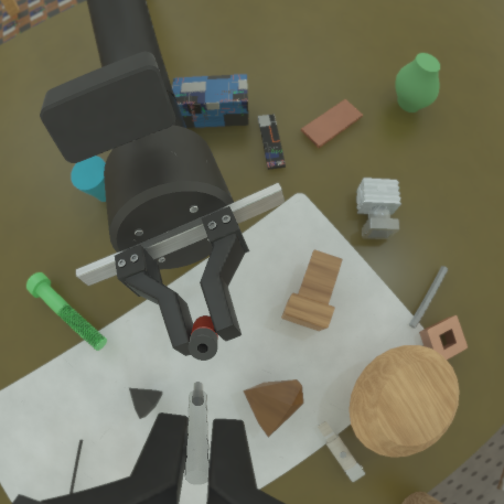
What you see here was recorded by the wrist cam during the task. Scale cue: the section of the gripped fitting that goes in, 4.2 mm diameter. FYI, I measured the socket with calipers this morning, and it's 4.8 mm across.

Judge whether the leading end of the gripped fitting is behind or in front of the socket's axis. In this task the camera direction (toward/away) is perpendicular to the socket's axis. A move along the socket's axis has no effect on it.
behind
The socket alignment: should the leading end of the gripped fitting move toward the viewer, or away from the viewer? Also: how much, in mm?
toward, 4.9 mm
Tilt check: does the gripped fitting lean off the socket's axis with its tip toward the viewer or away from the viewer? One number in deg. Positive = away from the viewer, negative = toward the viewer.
-1
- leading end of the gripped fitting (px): x=198, y=385
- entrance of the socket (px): x=202, y=348
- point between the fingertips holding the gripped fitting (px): x=199, y=439
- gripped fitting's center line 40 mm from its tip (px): x=197, y=455
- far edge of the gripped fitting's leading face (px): x=197, y=390
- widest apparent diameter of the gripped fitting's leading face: 11 px
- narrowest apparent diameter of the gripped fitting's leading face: 9 px
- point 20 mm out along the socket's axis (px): x=199, y=369
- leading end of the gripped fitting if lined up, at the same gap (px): x=198, y=375
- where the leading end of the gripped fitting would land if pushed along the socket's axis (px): x=202, y=358
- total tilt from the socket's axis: 4°
